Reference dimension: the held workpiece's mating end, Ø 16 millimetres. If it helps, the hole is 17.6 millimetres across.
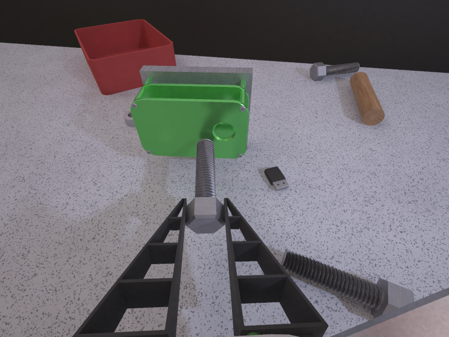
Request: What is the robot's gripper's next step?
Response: Swing the held workpiece's back end 7° to the left, pivoting on its leading end. Shift the held workpiece 14.7 mm to the right and 13.2 mm nearer to the camera. Then guide it straight in.

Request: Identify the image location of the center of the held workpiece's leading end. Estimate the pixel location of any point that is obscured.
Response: [205, 144]

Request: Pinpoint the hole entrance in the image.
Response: [223, 132]

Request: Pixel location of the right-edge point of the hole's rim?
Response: [233, 133]

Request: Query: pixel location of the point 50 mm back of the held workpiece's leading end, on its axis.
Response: [205, 189]

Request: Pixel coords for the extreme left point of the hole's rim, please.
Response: [214, 130]

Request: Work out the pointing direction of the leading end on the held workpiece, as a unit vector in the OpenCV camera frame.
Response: [-0.05, -0.75, 0.66]

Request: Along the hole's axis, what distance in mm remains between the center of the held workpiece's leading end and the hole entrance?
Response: 5.5 mm

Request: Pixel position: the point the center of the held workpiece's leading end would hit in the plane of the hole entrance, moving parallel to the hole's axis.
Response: [206, 140]
